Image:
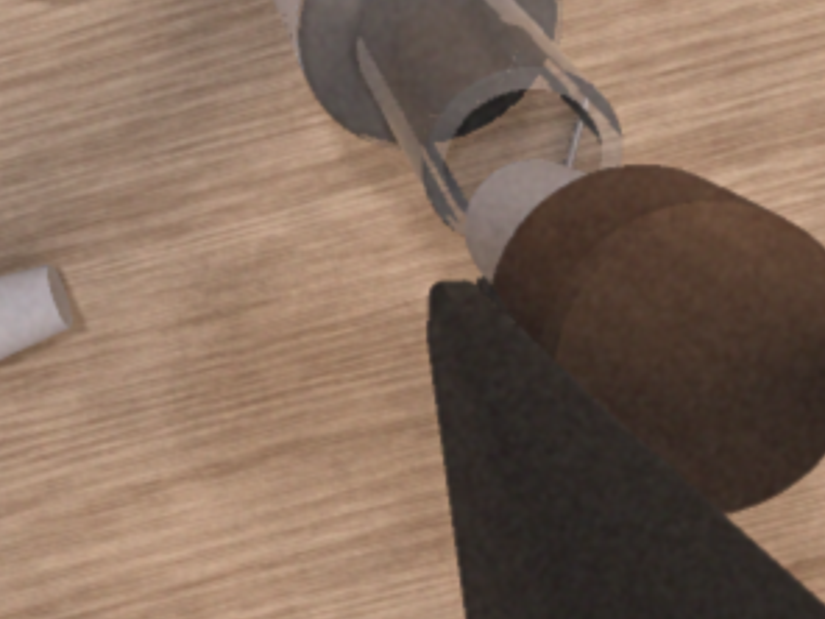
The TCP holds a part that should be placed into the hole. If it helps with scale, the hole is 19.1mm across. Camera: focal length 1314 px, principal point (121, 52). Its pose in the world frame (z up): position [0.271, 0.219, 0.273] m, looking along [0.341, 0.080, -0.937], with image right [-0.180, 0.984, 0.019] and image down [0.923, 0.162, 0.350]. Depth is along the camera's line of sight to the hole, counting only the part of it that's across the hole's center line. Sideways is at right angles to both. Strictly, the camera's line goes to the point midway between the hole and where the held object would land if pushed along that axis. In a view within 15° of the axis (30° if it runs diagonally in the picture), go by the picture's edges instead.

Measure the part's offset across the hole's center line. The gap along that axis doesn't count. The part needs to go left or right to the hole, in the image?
Right
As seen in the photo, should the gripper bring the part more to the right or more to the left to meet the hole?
It should bring it more to the right.
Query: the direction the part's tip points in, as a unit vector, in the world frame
[0.22, 0.04, -0.97]
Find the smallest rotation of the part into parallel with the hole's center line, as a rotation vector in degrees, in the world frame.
[-2, 13, 0]
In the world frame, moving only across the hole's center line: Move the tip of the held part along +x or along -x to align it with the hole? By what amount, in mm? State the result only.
2 mm -x
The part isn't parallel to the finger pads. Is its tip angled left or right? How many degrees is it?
0°
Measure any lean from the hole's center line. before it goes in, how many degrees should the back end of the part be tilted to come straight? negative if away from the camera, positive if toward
-11°
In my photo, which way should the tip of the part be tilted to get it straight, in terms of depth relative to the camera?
Toward the camera
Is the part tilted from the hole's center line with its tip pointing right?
No
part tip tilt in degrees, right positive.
-8
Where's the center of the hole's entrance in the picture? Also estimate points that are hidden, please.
(523, 161)
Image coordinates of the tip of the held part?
(531, 225)
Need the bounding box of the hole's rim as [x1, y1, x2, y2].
[444, 88, 601, 231]
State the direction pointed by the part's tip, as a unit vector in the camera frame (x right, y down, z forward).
[-0.02, -0.13, 0.99]
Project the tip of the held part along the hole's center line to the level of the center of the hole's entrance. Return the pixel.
(494, 168)
